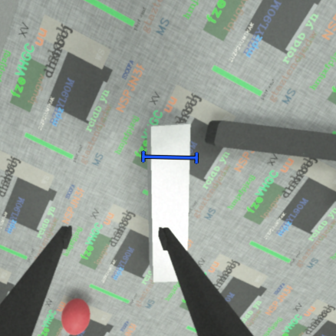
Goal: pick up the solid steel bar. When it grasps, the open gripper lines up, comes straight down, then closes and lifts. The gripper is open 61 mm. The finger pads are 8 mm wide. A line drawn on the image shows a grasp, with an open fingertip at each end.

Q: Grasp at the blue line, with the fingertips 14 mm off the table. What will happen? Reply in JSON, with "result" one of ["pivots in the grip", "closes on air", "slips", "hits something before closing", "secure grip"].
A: {"result": "pivots in the grip"}
